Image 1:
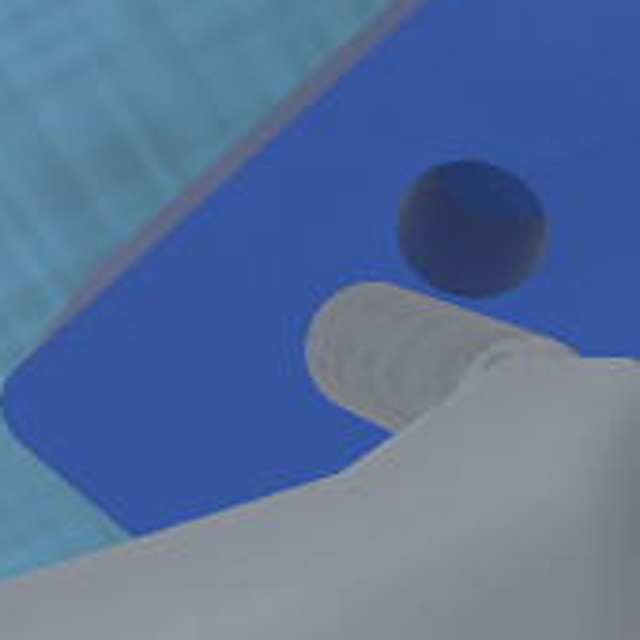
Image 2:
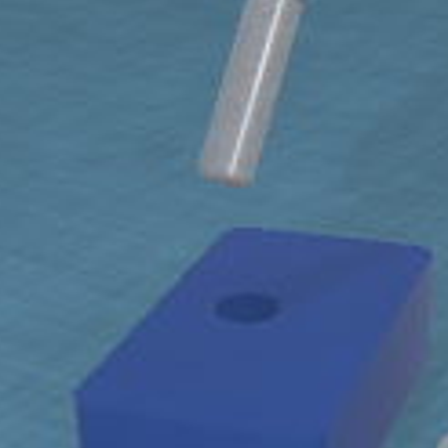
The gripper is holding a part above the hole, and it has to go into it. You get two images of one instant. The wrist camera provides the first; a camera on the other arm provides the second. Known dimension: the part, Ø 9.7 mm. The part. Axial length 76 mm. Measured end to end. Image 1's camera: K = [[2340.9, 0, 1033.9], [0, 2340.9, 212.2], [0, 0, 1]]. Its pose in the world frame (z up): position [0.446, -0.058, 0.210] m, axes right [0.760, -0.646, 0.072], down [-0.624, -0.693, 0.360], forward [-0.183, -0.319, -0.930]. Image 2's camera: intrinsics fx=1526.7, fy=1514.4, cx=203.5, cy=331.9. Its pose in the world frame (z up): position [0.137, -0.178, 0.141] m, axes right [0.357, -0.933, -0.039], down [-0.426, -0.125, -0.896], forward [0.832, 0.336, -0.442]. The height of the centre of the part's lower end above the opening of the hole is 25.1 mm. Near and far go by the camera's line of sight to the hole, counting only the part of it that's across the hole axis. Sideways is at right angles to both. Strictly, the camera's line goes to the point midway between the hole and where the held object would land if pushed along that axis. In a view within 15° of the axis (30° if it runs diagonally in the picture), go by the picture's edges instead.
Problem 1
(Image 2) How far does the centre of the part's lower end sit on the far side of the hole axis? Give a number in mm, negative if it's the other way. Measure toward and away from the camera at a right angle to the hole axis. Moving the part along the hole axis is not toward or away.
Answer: -1.2
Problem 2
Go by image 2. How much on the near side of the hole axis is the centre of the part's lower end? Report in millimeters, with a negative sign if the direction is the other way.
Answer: 1.2
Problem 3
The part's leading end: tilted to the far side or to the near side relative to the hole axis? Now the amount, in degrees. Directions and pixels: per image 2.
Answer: 27° to the near side
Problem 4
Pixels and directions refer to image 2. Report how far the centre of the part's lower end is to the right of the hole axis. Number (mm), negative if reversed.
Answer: -3.8
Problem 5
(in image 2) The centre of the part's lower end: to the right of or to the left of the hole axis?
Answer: left
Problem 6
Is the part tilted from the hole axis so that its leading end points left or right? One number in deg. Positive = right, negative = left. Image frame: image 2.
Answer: -18
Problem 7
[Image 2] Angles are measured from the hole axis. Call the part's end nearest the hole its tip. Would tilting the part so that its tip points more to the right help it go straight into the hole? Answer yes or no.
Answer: yes
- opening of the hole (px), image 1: [471, 230]
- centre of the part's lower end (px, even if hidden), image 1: [367, 345]
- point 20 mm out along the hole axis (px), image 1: [431, 325]
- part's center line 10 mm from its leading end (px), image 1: [409, 363]
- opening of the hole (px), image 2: [247, 307]
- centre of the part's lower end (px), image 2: [222, 181]
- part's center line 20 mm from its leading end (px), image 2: [254, 72]
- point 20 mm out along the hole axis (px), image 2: [244, 205]
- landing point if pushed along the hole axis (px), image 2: [227, 311]
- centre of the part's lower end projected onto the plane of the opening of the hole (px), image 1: [424, 222]
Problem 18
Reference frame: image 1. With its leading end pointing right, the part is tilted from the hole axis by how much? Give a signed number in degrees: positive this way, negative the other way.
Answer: -19
